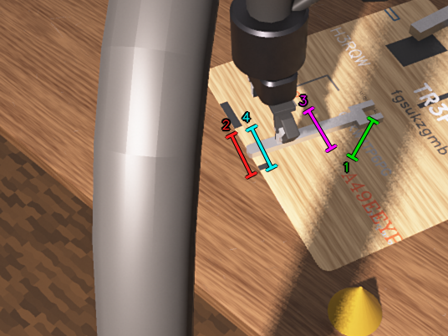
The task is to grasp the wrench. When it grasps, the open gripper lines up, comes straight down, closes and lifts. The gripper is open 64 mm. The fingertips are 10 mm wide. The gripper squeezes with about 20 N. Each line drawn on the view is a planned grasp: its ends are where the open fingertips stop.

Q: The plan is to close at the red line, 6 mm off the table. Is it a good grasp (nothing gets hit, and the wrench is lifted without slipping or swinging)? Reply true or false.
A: false
